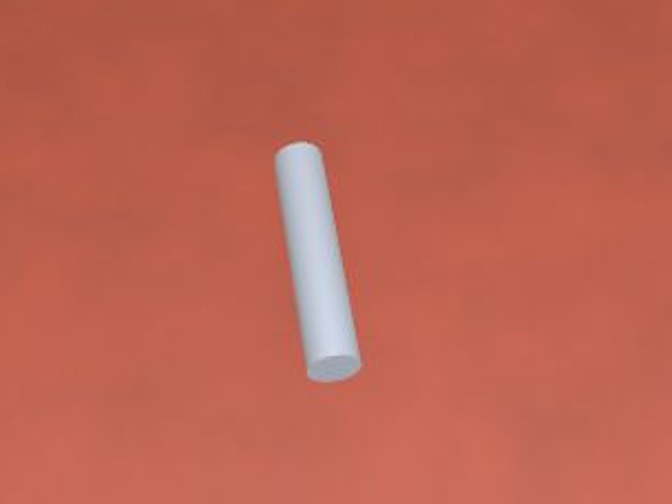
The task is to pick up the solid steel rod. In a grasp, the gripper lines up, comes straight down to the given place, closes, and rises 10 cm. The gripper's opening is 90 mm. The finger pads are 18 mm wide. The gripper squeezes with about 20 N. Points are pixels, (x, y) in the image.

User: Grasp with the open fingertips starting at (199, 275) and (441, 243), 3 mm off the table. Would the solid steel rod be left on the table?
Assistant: No
